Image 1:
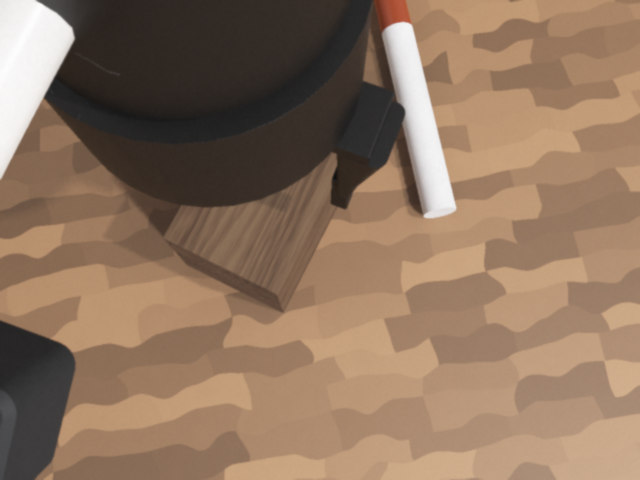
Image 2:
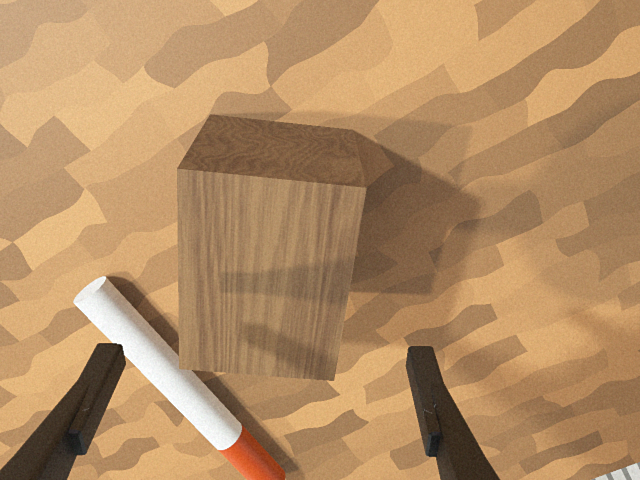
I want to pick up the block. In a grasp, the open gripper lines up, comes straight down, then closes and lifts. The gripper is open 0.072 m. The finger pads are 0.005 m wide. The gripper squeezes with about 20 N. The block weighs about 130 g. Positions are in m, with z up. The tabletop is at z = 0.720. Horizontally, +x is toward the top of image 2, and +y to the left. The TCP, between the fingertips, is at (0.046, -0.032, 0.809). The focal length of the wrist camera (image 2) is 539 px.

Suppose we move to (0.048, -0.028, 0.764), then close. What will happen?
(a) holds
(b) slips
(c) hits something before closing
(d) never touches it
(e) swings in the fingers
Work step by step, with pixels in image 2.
Open fingertips: (154, 258) and (374, 261)
Their height above the table: 0.044 m
Way in: clear.
The fingers overlap it by 0.012 m from their tips.
Width at the pads: 0.053 m
Once gripped, the pads press on it about 5° from head-on.
Weight: about 130 g
Center of mass: (270, 243), 0.003 m horizontally from the middle of where it's gripped
The pads can hold that.
Answer: a

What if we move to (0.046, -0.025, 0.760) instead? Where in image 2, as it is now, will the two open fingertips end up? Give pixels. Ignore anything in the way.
(150, 256) and (364, 259)

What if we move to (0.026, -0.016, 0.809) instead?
(78, 412) and (342, 414)
